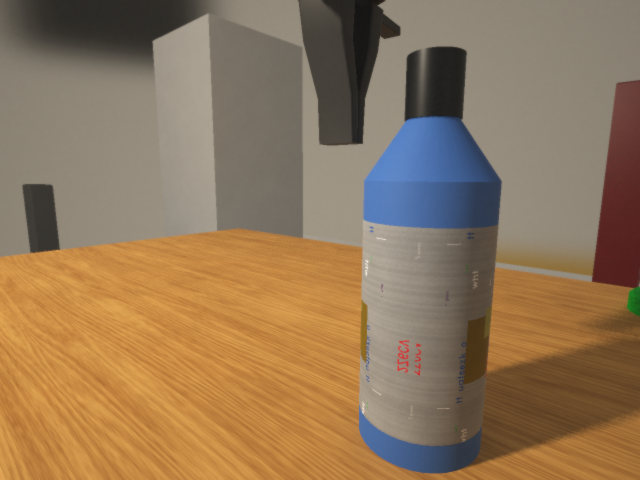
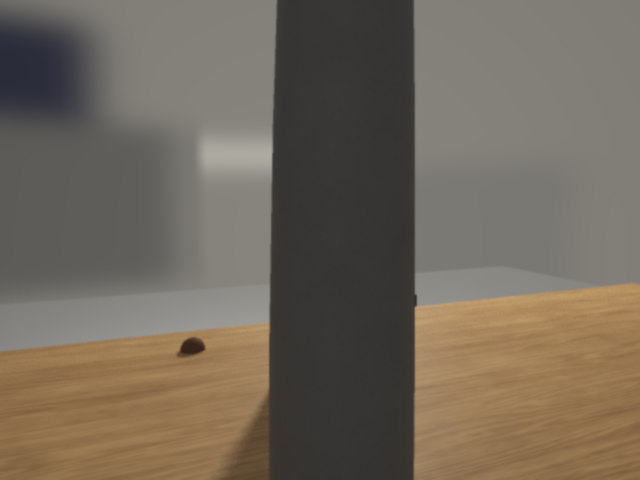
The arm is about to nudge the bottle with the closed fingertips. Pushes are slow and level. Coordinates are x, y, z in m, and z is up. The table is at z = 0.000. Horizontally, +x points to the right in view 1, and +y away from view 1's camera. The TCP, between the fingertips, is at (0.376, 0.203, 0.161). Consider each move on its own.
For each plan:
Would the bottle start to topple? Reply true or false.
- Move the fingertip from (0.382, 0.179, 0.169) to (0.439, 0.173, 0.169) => true
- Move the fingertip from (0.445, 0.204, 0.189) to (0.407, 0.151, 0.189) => true
